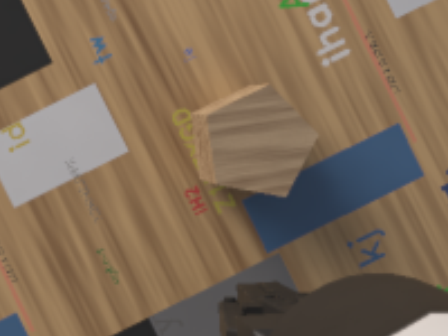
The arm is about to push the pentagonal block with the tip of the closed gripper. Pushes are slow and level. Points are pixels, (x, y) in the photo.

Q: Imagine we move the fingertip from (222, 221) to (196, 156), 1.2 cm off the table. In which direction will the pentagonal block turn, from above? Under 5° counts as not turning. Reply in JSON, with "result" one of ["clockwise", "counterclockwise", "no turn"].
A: {"result": "clockwise"}
